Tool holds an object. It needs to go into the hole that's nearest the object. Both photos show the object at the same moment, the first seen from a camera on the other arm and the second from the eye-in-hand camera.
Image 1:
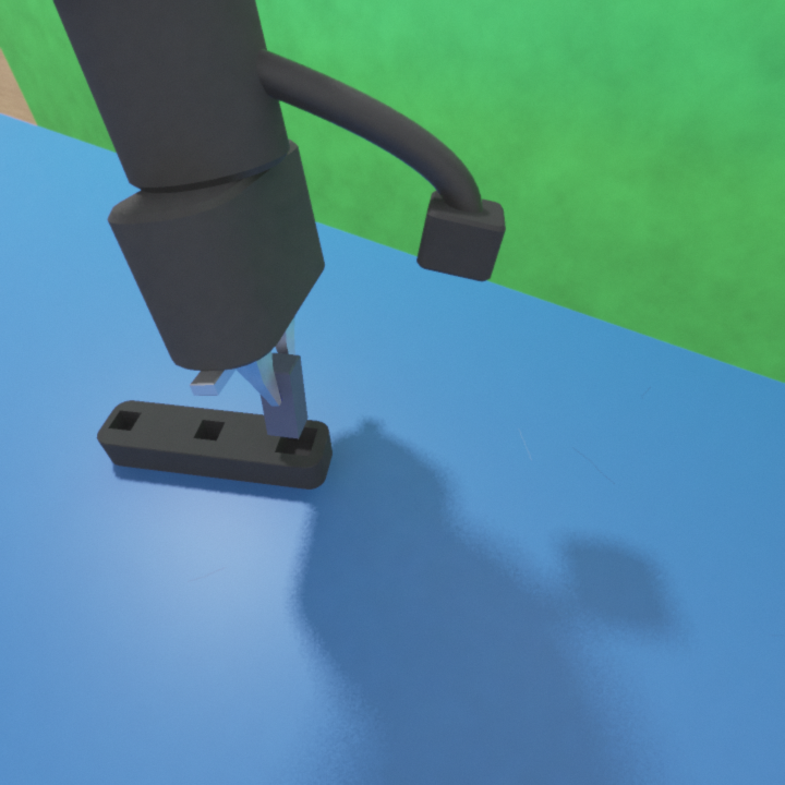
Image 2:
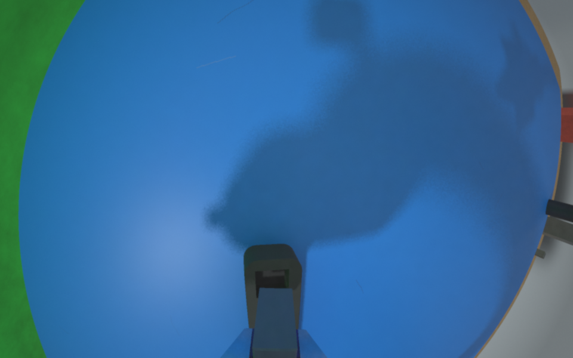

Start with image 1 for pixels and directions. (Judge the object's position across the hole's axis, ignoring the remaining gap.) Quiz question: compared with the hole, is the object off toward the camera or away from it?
Away from it
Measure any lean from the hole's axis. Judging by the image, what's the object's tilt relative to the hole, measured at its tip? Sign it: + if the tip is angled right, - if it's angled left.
-3.5°
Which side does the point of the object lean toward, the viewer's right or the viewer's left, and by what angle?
The viewer's left, 3.5°
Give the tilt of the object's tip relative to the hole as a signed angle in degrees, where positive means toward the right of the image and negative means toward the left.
-3.5°
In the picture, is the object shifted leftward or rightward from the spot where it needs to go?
It's shifted leftward.
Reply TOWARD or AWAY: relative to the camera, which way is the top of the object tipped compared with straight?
AWAY
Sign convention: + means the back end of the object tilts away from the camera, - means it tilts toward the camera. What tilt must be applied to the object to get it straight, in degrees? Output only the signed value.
-8.8
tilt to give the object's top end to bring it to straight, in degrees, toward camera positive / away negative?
+8.8°
